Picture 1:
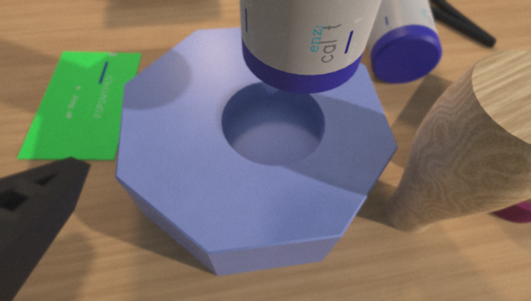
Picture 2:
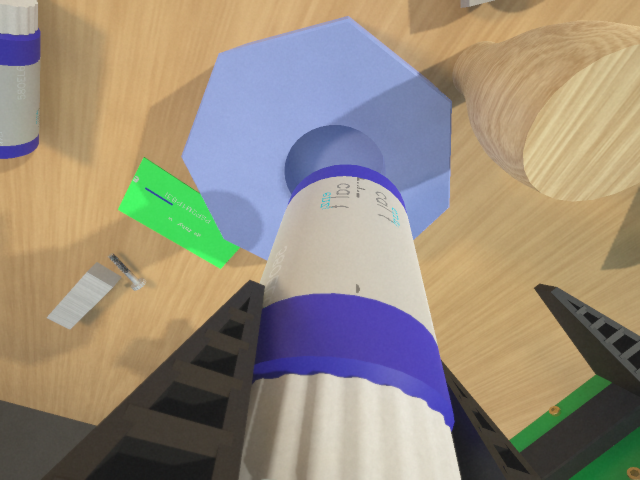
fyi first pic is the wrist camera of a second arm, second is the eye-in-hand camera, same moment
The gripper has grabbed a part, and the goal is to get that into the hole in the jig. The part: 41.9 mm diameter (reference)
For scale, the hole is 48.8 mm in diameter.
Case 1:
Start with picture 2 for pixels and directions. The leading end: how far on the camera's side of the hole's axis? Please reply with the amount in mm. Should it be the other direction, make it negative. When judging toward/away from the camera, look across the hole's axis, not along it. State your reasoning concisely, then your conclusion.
Picture 2: leading end at [345, 216], hole at [334, 175]
Picture 1: leading end at [300, 53], hole at [273, 120]
Let g be the gap along the axis, d the offset away from picture 2's camera, and s the offset to the right in picture 2
s ≈ 5.3 mm
In picture 2 it looks 14.0 mm out along the axis: 0.44 g + 0.9 d - 0.04 s = 14.0
In picture 1 it looks 24.7 mm out along the axis: 0.59 g - 0.57 d - 0.57 s = 24.7
Solving: g = 42.3 mm, d = -4.9 mm
So: 4.9
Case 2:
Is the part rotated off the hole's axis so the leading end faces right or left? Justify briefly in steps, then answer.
Leading end at [345, 216]
50 mm back along its center line: [338, 337]
If it were straight, that would be at [344, 337]
The difference has a component of 6.0 px left
At about 4.38 px/mm, that's 6.0 / 4.38 = 1.4 mm
Its back end leans asin(1.4 / 50) = 2° that way, so its leading end points right
So: right
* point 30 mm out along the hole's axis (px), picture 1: [278, 74]
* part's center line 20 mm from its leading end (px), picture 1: [307, 3]
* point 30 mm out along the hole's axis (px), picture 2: [331, 209]
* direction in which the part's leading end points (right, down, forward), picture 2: [0.10, -0.59, 0.80]
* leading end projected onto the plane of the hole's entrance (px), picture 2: [346, 166]
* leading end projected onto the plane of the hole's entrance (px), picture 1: [288, 121]
